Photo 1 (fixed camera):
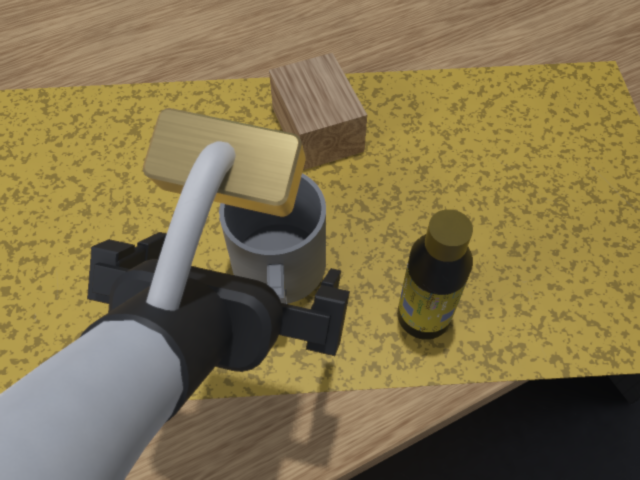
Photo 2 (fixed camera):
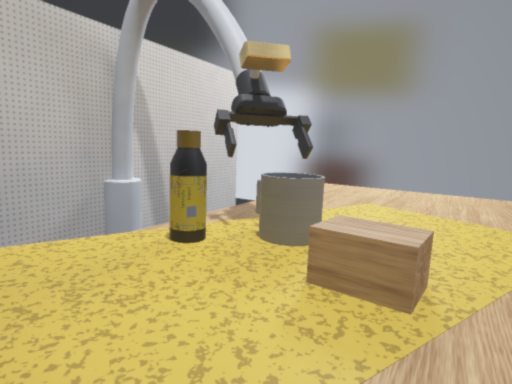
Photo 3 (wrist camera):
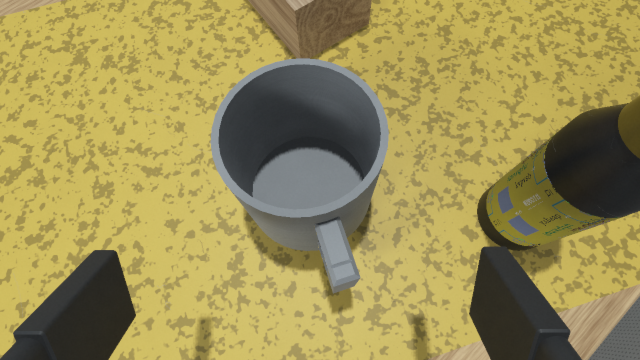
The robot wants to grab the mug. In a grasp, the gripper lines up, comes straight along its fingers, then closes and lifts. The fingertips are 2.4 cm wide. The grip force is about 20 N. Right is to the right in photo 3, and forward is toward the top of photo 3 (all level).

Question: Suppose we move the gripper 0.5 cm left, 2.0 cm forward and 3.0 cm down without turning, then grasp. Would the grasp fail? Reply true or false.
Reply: true

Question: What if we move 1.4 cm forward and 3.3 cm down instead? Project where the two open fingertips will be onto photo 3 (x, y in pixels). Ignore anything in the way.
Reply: [176, 255] and [440, 252]

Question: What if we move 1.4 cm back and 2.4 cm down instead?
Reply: [154, 330] and [456, 329]

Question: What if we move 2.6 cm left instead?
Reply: [47, 284] and [390, 282]

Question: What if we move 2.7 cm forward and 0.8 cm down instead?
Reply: [152, 208] and [454, 204]

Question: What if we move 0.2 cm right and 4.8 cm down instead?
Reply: [189, 293] and [439, 292]

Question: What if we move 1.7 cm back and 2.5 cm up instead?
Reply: [61, 349] and [523, 348]

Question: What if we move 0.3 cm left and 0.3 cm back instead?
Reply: [116, 293] and [465, 291]
